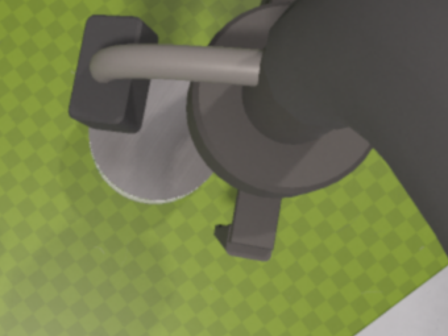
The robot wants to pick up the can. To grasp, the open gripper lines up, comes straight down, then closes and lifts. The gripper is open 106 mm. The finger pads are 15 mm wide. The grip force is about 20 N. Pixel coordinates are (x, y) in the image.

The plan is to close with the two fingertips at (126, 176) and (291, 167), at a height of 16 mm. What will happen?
A finger hits the can on the way in.
